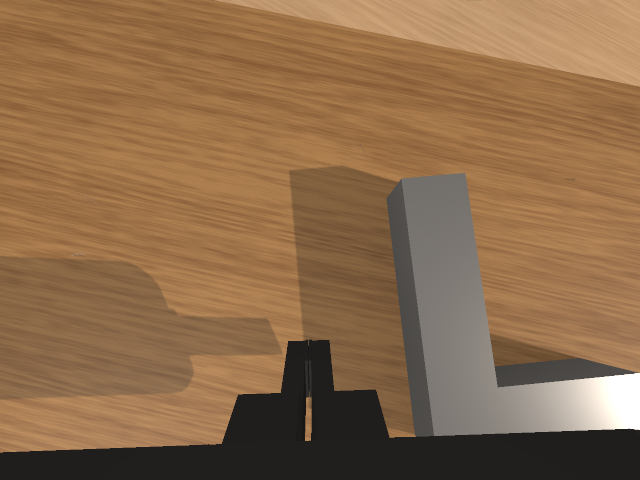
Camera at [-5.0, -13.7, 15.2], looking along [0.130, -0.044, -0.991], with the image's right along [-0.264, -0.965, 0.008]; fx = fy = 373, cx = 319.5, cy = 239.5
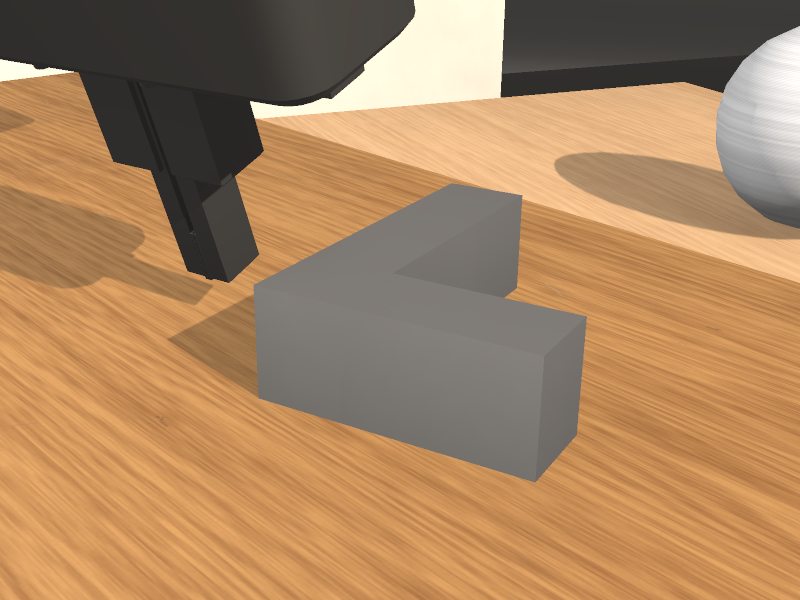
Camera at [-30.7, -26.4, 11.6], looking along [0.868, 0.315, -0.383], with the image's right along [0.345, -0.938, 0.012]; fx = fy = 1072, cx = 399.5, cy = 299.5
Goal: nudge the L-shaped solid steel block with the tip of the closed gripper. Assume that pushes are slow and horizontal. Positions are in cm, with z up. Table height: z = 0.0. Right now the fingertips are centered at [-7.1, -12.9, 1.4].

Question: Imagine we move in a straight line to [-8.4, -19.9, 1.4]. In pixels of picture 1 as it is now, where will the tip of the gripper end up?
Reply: [505, 336]

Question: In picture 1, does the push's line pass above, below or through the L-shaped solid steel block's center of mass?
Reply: Through it

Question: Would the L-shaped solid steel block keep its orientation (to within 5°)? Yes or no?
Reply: Yes

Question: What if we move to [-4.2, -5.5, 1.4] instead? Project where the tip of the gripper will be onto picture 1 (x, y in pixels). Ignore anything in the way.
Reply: [91, 330]

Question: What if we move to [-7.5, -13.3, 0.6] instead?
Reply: [322, 360]

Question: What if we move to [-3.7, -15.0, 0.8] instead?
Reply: [339, 251]

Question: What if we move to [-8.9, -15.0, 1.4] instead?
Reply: [379, 388]
